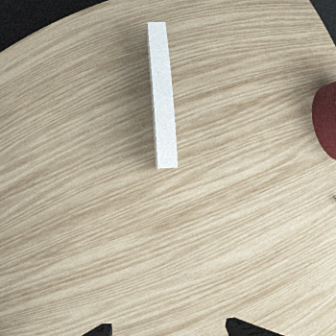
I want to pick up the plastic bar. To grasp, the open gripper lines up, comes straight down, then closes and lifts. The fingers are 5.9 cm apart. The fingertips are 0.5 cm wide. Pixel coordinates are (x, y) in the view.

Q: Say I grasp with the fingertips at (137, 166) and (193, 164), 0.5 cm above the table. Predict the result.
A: It's held firmly, and lifts cleanly.
